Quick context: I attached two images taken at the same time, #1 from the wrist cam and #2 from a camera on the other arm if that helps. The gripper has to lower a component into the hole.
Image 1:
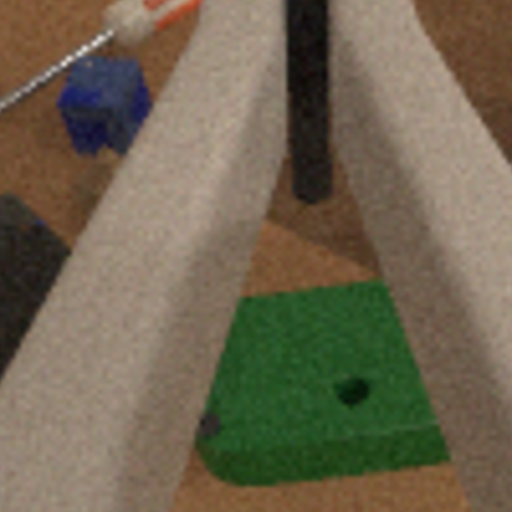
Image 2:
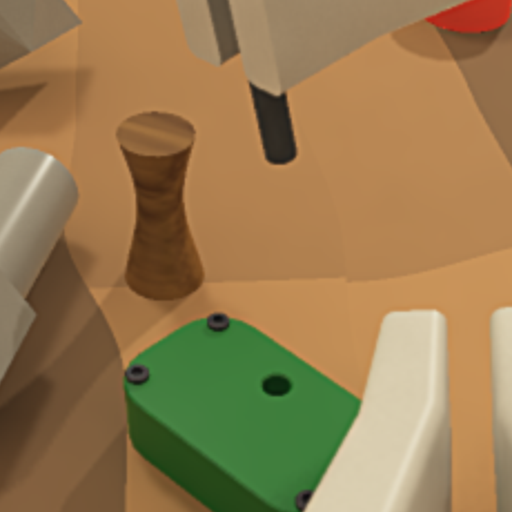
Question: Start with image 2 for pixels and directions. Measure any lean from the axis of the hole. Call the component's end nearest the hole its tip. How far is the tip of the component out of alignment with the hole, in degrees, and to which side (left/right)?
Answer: 11 degrees, right
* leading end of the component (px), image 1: [312, 192]
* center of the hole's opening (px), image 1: [352, 389]
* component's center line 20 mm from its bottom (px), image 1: [309, 85]
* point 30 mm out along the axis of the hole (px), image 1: [334, 300]
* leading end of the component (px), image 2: [281, 156]
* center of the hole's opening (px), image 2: [276, 384]
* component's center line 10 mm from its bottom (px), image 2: [272, 109]
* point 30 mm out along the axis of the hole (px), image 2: [279, 278]
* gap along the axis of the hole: 59.0 mm
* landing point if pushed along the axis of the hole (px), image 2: [276, 384]
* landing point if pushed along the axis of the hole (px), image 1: [352, 388]
